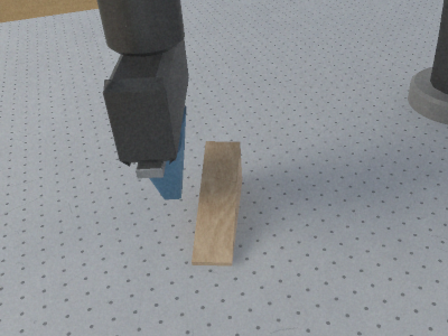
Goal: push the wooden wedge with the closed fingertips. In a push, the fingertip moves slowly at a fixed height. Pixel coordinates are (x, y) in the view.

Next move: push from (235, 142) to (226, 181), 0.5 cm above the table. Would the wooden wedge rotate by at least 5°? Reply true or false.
false
